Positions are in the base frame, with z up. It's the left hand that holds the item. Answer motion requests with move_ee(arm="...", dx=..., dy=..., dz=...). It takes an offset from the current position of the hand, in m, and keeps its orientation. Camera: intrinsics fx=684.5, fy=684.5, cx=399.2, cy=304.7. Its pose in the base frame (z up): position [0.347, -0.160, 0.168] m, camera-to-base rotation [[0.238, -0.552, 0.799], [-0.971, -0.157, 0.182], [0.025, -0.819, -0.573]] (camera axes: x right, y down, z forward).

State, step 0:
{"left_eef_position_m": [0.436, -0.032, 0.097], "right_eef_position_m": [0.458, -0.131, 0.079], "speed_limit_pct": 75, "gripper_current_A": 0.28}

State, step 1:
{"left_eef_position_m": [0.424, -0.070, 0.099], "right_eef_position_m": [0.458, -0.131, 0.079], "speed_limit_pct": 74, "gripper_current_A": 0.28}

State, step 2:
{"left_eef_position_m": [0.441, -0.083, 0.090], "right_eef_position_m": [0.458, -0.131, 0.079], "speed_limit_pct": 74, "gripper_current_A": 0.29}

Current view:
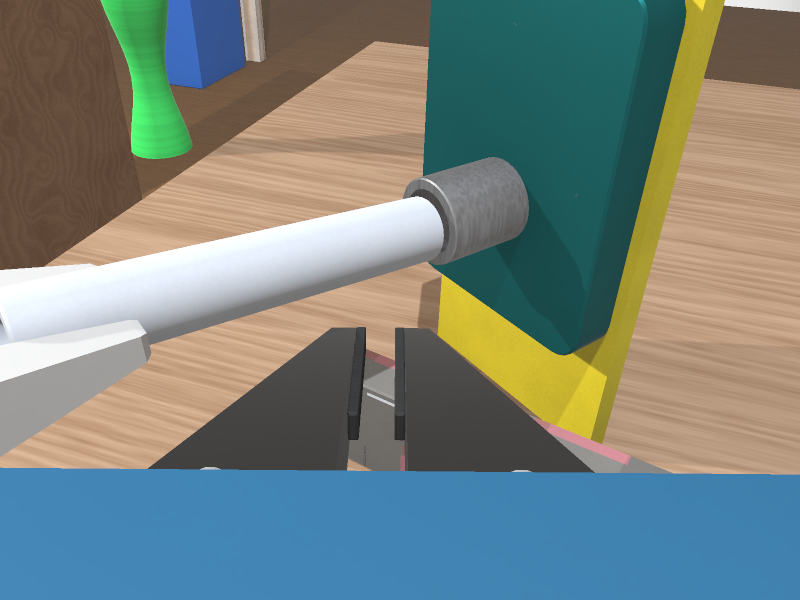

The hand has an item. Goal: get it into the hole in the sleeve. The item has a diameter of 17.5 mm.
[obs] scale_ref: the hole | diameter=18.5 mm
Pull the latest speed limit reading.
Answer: 74%
